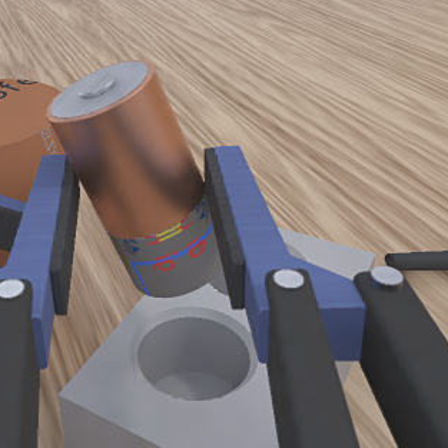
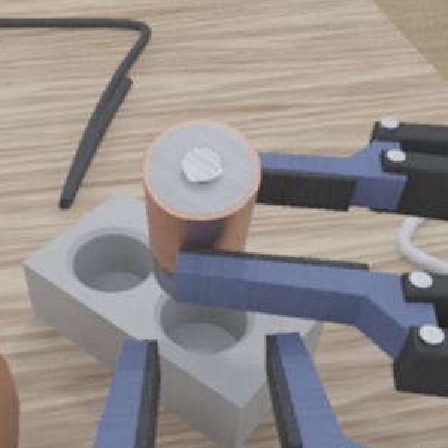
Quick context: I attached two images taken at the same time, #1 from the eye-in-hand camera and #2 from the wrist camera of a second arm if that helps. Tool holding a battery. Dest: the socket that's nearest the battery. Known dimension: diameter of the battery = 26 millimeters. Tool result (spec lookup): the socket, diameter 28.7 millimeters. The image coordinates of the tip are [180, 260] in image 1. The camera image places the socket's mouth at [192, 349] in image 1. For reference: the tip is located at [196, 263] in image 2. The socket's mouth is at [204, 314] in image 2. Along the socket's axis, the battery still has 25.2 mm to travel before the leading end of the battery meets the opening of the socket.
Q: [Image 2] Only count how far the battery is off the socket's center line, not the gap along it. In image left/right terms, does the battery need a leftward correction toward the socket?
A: No
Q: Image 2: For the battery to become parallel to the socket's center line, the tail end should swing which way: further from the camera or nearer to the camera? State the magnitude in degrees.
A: Further, 20°
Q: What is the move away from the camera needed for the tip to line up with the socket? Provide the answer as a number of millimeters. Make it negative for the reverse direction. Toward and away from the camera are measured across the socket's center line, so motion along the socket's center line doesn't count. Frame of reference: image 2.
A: 2.1
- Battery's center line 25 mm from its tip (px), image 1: [141, 179]
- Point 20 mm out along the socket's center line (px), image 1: [191, 286]
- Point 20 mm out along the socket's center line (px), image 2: [208, 271]
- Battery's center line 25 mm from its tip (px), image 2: [198, 221]
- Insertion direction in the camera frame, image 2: [-0.01, 0.67, 0.75]
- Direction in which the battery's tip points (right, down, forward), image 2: [0.03, 0.38, 0.93]
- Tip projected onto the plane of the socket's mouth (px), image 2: [192, 318]
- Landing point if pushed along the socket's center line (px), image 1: [183, 339]
